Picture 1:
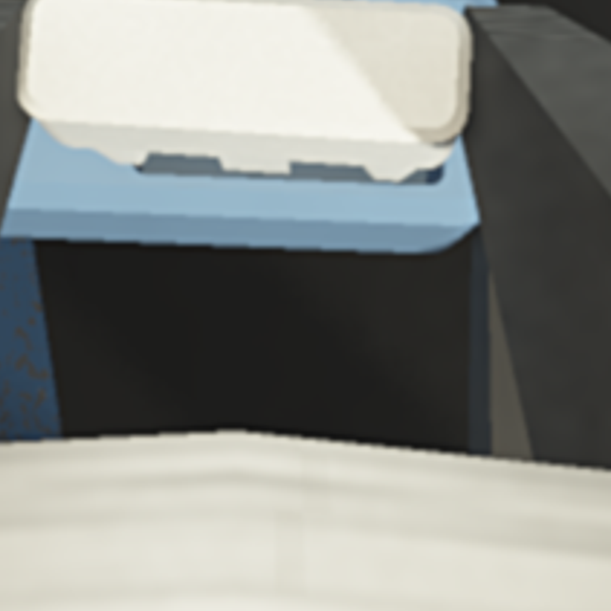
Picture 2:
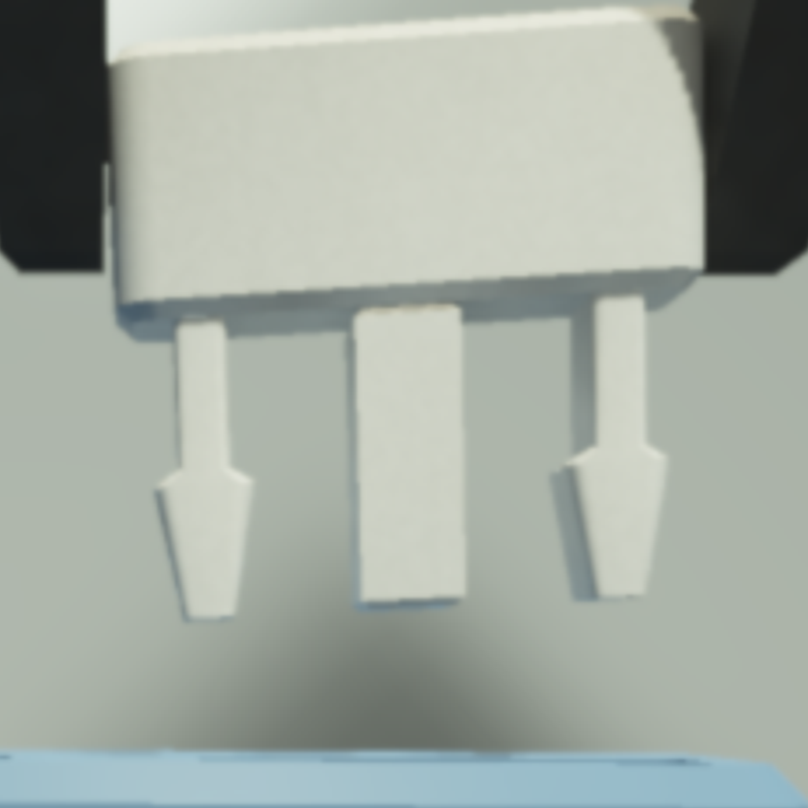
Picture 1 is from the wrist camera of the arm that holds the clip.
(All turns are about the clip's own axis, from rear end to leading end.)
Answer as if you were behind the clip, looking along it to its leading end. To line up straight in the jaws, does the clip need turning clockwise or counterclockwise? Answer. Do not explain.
Counterclockwise

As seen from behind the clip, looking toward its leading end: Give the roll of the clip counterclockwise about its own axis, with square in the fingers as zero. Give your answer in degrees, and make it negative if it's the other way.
-2.5
